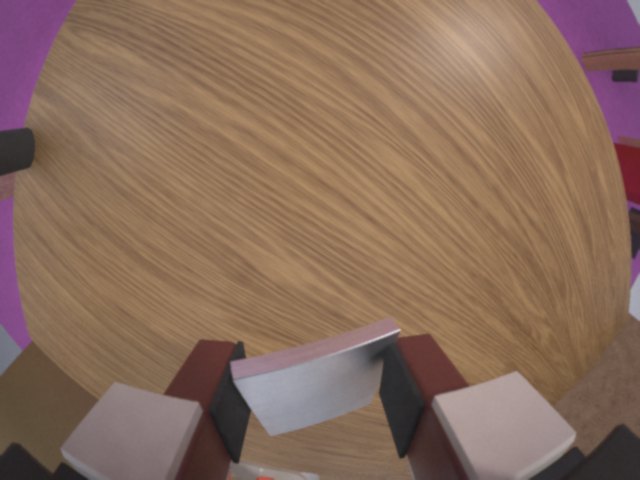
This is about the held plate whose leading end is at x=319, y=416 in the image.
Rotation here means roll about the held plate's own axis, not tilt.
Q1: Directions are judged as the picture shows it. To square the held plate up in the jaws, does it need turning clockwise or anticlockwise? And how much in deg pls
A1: 18.0° clockwise
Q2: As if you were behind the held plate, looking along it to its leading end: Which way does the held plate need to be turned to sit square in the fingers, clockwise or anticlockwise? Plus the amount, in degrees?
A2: 18.0° clockwise
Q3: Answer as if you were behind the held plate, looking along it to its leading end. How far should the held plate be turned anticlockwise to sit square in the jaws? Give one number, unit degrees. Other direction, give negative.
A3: -18.0
